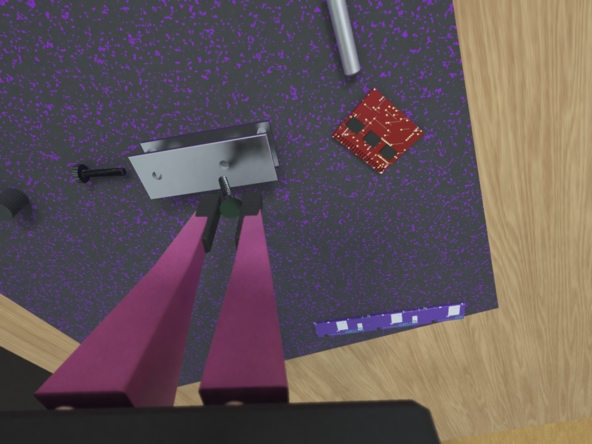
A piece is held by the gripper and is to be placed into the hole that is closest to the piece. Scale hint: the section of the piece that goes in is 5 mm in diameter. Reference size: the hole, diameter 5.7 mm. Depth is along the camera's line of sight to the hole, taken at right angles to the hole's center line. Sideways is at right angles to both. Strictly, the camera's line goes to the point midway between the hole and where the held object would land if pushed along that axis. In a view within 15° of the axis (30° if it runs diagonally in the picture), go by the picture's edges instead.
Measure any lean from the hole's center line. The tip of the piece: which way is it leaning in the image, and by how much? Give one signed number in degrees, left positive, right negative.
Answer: 17°
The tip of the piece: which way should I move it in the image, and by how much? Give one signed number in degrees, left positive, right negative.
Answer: -17°
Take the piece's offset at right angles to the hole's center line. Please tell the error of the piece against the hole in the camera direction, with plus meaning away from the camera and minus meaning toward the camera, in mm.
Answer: +4.2 mm
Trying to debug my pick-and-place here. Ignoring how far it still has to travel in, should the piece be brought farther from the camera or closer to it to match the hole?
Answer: Closer
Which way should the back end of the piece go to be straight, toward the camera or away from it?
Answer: Away from the camera, by 9°.
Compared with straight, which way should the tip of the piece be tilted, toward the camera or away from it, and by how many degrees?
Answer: Toward the camera, 9°
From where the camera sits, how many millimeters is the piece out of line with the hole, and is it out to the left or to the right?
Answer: 2.1 mm, to the right
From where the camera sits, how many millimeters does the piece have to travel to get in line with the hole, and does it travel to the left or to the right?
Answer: 2.1 mm, to the left
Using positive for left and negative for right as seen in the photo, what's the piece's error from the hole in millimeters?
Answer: -2.1 mm
